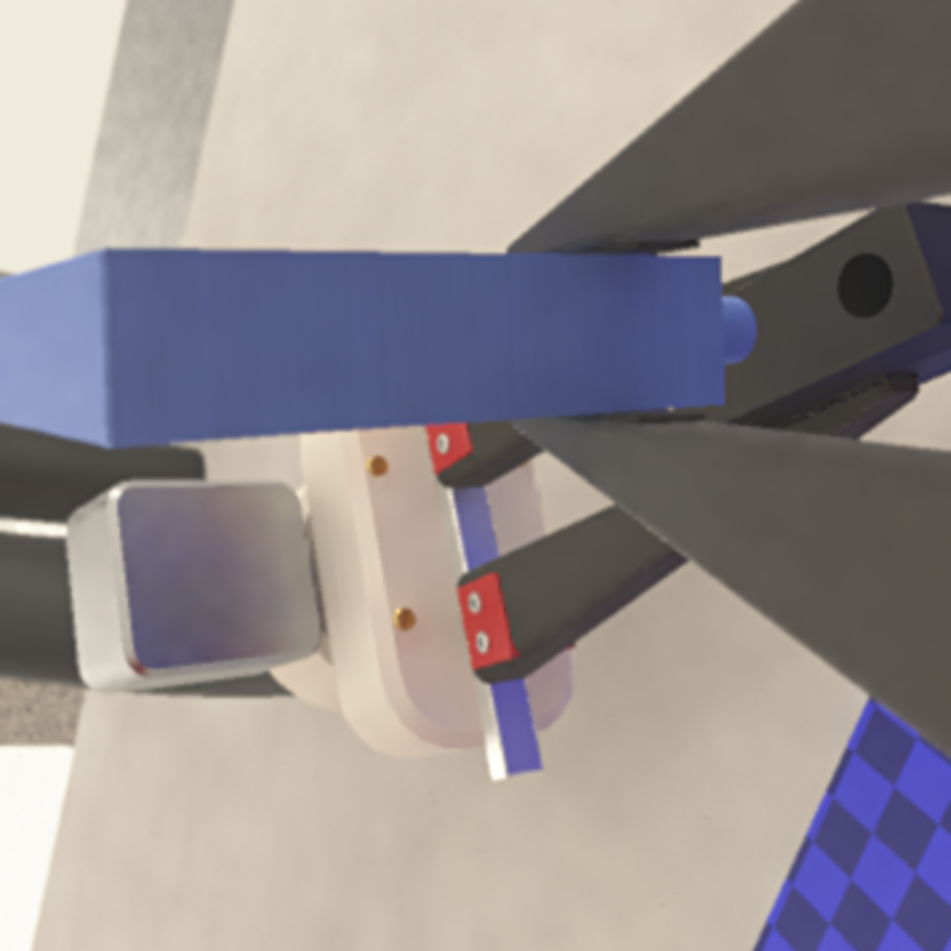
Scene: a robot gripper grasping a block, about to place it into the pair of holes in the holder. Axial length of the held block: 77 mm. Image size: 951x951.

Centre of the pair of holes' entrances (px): [778, 330]
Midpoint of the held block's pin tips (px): [649, 332]
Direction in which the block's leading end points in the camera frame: [0.87, -0.03, 0.50]
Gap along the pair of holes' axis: 20.7 mm
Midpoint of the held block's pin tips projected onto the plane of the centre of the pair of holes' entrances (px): [763, 335]

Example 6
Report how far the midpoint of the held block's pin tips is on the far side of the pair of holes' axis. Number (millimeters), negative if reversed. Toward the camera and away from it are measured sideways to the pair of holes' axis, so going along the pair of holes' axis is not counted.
2.6

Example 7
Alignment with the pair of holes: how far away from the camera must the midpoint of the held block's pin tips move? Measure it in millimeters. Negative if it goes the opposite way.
-2.6

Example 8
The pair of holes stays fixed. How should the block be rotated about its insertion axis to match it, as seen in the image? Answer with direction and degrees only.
counterclockwise 21 degrees

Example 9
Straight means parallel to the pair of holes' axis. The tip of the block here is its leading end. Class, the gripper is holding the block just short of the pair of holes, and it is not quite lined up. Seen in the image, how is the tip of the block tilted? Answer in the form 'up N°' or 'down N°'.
up 3°

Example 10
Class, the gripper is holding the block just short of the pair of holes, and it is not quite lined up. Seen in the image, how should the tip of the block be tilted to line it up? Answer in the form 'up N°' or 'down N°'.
down 3°
